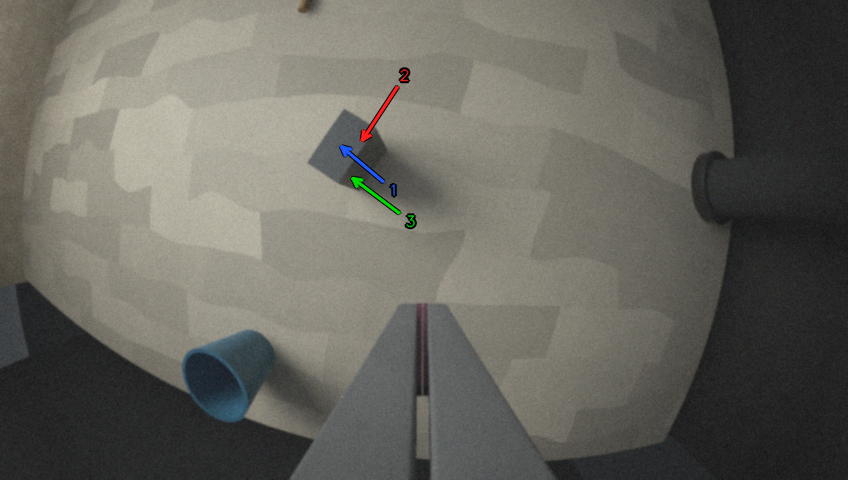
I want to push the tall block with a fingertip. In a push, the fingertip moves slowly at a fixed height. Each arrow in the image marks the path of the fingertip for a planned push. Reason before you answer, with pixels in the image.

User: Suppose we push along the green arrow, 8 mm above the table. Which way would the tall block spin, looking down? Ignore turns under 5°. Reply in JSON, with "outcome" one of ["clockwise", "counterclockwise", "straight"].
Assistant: Center of mass: [352, 154]
Path: [398, 212] to [352, 178]
Looking along the push, its line passes 15 mm left of the center of mass.
Pushing on the left turns it clockwise.
Answer: {"outcome": "clockwise"}
